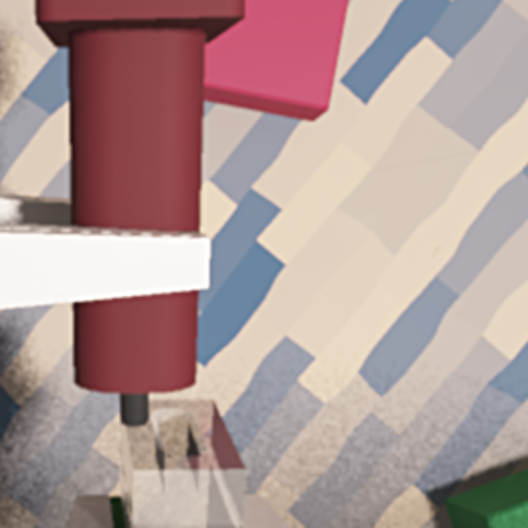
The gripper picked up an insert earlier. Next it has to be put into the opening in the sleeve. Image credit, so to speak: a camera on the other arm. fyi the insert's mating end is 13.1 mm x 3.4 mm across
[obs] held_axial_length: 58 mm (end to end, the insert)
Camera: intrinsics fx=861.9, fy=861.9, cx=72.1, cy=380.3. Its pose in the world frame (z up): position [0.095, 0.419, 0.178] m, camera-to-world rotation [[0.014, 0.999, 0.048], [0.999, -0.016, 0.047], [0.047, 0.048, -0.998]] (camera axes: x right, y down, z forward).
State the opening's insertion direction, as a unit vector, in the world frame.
[0.96, 0.00, -0.28]

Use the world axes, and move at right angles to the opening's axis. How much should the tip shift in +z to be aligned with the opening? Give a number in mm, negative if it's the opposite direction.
6.1

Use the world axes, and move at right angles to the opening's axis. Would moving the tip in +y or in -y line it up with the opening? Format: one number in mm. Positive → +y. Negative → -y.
4.5

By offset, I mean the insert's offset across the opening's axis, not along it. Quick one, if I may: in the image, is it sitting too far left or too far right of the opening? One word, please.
left

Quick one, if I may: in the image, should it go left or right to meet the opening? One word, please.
right

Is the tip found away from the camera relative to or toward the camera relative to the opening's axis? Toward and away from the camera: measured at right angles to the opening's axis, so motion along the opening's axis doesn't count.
away

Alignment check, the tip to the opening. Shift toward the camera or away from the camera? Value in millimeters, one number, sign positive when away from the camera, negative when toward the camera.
-5.6

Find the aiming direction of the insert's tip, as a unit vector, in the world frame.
[0.97, 0.02, -0.25]

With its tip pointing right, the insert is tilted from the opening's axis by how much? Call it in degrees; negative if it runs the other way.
1

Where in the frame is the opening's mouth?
(177, 430)

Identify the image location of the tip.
(133, 409)

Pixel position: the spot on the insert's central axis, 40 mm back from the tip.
(134, 66)

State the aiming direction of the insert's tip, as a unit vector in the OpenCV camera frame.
[0.02, 0.96, 0.30]

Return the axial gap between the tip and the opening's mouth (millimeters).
0.3 mm

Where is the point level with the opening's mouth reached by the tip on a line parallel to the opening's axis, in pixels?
(133, 412)

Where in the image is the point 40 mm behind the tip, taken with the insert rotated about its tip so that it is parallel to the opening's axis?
(141, 66)

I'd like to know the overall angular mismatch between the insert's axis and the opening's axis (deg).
2°

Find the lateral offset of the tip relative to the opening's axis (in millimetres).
7.8 mm
